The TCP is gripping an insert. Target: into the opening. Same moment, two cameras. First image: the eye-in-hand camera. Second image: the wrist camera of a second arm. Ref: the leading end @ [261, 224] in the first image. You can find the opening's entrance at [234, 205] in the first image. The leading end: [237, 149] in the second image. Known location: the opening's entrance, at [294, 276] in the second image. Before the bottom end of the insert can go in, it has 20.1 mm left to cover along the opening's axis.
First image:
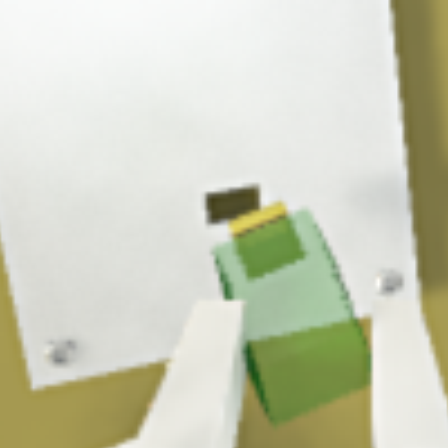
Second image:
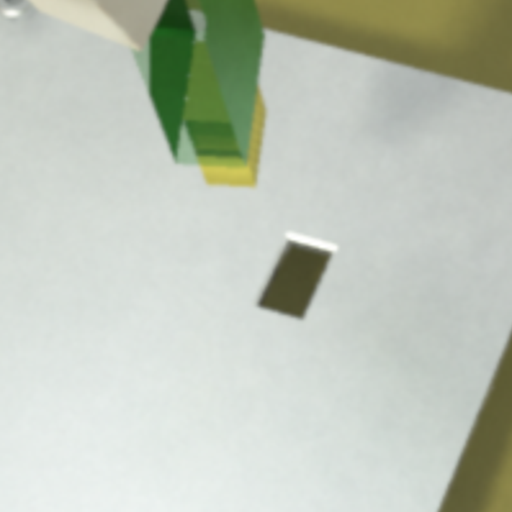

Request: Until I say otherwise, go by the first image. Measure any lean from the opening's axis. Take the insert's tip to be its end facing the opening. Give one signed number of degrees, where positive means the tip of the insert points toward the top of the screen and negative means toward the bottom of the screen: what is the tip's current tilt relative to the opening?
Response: 3
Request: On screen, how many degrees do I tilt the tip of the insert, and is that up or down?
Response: 3°, down
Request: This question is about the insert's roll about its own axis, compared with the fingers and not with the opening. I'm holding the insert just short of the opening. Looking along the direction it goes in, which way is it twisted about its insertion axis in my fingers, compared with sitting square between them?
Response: Counterclockwise
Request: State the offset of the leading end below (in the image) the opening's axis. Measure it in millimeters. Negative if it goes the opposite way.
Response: -3
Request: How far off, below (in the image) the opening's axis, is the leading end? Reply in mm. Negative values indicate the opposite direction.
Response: -3
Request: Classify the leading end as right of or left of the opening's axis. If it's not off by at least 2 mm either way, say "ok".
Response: ok
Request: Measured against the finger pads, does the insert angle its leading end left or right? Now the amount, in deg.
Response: Left, 12 deg
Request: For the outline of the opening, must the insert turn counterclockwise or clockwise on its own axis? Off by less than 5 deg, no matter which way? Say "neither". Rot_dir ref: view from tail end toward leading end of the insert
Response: Clockwise
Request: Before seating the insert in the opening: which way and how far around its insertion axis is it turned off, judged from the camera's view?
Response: counterclockwise 15°
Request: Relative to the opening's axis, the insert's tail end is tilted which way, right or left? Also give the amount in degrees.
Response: Left, 4 deg
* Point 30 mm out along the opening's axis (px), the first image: [272, 266]
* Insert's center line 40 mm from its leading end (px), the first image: [304, 345]
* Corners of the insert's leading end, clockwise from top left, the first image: [229, 221], [281, 199], [292, 226], [241, 248]
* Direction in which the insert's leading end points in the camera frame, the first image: [-0.20, -0.31, 0.93]
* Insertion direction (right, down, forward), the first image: [-0.27, -0.26, 0.93]
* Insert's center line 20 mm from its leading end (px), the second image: [198, 30]
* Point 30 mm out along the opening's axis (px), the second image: [243, 101]
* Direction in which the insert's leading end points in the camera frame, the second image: [-0.01, 0.33, 0.94]
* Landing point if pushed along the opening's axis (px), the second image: [272, 262]
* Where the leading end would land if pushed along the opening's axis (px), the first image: [236, 187]
